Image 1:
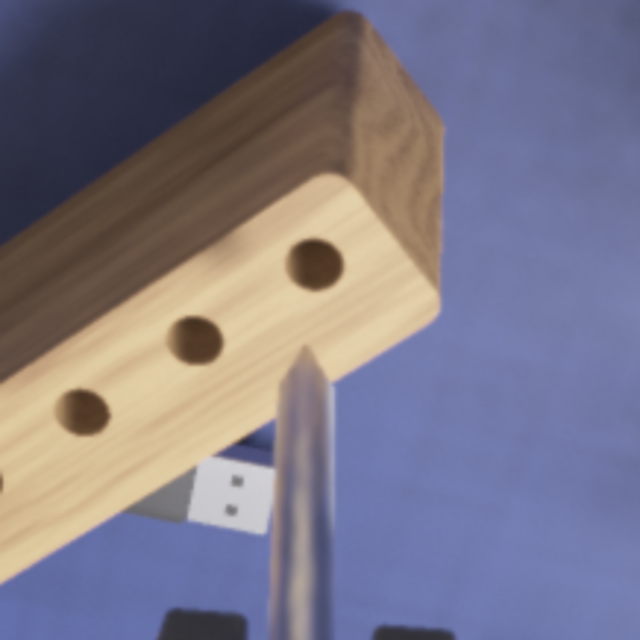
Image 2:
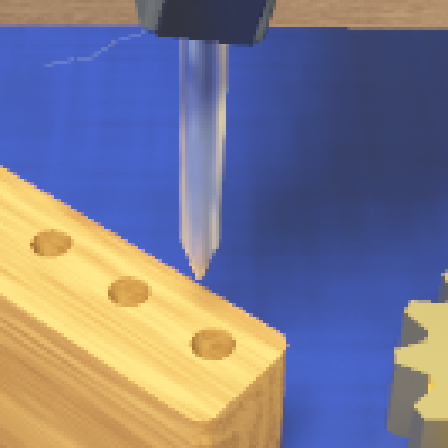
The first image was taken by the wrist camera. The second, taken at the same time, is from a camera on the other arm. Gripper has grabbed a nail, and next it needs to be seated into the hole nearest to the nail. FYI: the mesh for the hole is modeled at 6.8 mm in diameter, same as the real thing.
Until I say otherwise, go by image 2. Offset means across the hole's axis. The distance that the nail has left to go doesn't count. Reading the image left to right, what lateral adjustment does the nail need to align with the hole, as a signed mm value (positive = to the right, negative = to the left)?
+2 mm
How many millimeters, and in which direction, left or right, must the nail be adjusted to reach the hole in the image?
2 mm, right
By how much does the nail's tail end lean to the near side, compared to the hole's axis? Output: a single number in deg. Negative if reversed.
3
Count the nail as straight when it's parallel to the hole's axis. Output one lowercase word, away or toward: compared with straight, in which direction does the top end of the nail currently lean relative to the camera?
toward
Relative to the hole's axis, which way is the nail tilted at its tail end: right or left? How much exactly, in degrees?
right, 1°
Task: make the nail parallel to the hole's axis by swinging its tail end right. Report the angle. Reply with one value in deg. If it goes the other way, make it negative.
-1
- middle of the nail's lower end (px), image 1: (306, 348)
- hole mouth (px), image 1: (314, 264)
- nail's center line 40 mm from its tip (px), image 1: (302, 578)
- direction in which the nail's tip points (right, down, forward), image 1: [-0.01, -0.62, 0.79]
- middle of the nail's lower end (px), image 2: (199, 278)
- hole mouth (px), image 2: (213, 344)
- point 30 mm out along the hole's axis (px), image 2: (215, 193)
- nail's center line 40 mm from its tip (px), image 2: (204, 59)
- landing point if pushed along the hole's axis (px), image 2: (199, 346)
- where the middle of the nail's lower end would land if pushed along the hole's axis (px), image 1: (314, 282)
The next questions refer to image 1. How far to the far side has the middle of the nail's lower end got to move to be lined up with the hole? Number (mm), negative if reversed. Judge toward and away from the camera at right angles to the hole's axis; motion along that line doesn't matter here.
-2
